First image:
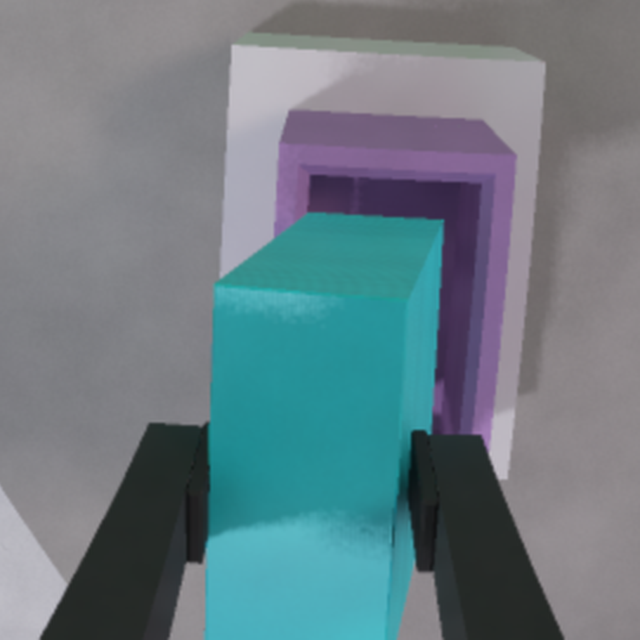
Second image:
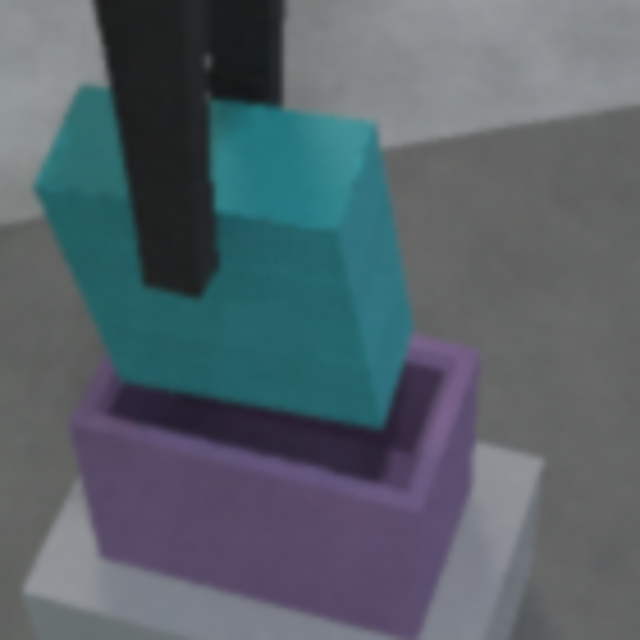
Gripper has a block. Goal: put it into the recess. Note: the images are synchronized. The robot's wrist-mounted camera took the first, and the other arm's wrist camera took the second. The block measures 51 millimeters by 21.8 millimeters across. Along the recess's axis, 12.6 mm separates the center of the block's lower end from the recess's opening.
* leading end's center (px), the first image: [368, 367]
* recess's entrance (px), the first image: [384, 344]
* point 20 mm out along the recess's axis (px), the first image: [390, 384]
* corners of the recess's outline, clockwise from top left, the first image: [309, 176], [483, 185], [454, 496], [290, 489]
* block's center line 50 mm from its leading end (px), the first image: [315, 473]
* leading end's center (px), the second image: [266, 355]
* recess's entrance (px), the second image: [276, 385]
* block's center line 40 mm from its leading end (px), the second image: [225, 227]
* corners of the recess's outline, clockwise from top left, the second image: [162, 297], [445, 363], [400, 482], [105, 408]
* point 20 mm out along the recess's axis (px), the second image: [270, 316]
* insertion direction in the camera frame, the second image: [0.03, 0.54, 0.84]
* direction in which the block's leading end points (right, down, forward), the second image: [0.14, 0.42, 0.90]
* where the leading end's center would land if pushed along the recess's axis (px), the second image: [269, 397]
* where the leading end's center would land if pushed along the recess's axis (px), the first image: [366, 342]
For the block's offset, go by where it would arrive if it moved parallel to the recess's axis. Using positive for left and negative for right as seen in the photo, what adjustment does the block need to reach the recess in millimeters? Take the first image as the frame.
-3.2 mm
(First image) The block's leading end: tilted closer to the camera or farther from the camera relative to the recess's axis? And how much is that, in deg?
farther, 5.3 degrees
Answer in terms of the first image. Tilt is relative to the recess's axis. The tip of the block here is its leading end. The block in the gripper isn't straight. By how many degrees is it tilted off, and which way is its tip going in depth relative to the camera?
5.3°, tip away from the camera
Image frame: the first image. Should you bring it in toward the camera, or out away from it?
Out away from it
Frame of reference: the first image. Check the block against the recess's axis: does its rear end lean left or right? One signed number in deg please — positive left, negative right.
8.5
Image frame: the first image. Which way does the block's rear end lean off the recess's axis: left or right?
left
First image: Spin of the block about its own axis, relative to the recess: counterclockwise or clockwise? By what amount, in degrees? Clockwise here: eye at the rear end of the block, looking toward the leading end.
counterclockwise, 1.3 degrees
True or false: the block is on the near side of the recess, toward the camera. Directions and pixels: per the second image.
True
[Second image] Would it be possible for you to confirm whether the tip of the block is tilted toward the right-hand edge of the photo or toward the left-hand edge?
It is tilted toward the right-hand edge.
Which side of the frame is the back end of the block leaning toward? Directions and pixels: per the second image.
Left
